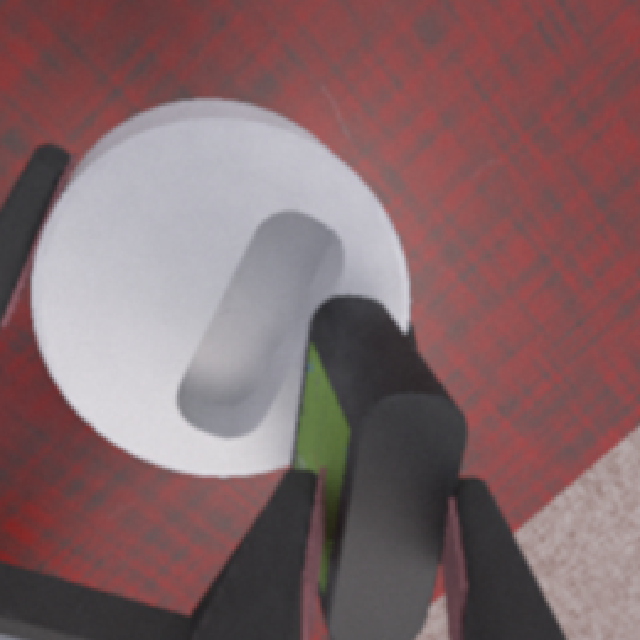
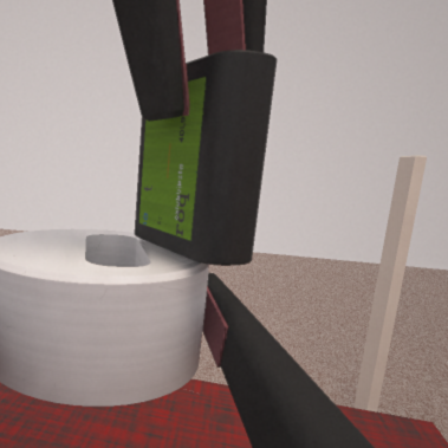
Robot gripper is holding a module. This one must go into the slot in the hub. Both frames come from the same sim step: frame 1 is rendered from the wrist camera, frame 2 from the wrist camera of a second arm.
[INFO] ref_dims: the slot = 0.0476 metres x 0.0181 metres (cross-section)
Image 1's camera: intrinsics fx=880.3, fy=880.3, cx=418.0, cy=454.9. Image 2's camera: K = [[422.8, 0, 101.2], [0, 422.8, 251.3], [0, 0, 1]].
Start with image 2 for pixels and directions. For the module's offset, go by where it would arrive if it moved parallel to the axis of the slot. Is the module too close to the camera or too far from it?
Too close

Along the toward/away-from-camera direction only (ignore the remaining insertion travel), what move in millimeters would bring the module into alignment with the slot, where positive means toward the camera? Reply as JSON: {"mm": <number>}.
{"mm": -3.5}

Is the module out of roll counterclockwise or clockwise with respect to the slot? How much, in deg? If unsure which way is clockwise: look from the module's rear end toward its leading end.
Counterclockwise, 20°

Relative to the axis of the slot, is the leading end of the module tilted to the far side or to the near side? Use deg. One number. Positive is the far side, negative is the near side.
0

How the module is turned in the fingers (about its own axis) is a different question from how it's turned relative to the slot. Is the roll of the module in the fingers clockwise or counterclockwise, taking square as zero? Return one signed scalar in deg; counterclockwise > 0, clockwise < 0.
-7

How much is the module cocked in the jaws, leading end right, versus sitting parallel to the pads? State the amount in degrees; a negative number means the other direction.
-13
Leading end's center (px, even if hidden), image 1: (339, 406)
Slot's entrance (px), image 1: (259, 330)
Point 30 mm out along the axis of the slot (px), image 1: (277, 390)
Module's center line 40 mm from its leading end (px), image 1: (382, 504)
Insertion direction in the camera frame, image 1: [-0.25, -0.45, 0.86]
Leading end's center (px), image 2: (185, 246)
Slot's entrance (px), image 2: (114, 247)
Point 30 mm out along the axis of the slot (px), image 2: (119, 149)
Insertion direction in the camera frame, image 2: [-0.05, 0.98, 0.21]
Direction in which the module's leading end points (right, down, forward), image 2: [-0.05, 0.98, 0.21]
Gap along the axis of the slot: 2.6 mm
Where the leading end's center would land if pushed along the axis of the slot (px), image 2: (184, 255)
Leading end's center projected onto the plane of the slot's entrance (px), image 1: (337, 401)

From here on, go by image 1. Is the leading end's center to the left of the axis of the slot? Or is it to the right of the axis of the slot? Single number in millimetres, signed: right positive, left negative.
9.5

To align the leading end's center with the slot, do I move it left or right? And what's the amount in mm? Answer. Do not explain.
Left, 9.5 mm
